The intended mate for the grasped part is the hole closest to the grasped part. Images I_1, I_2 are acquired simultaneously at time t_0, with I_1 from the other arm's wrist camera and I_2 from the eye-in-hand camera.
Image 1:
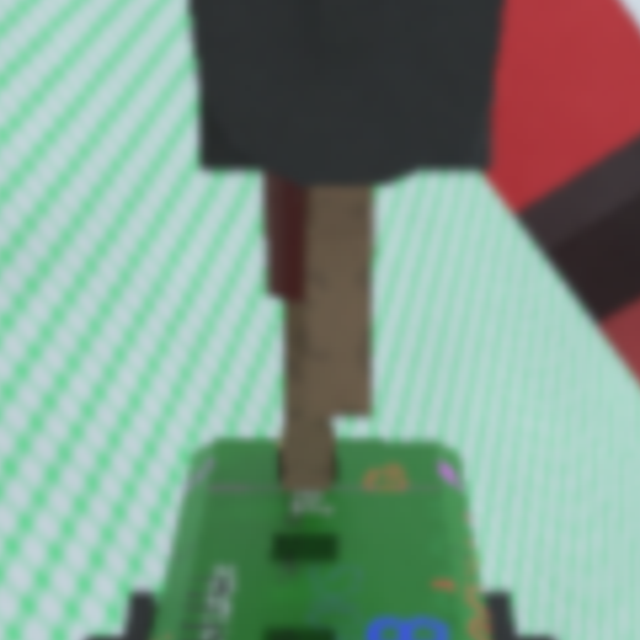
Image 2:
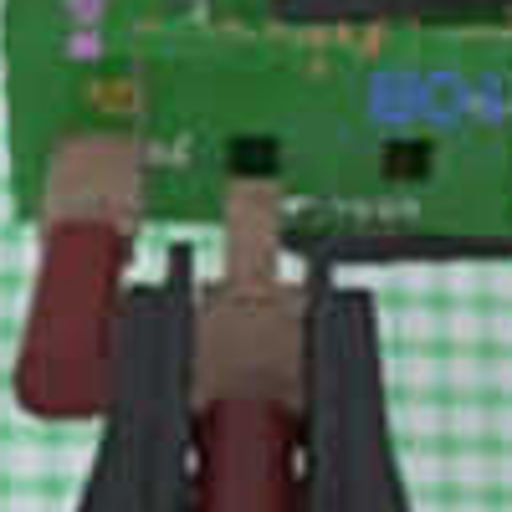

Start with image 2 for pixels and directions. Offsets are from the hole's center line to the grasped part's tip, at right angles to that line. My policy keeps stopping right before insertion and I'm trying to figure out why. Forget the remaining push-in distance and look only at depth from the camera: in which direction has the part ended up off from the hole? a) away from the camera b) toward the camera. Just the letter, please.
b
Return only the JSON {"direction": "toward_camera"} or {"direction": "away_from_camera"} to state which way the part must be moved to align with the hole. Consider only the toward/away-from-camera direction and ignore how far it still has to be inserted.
{"direction": "away_from_camera"}
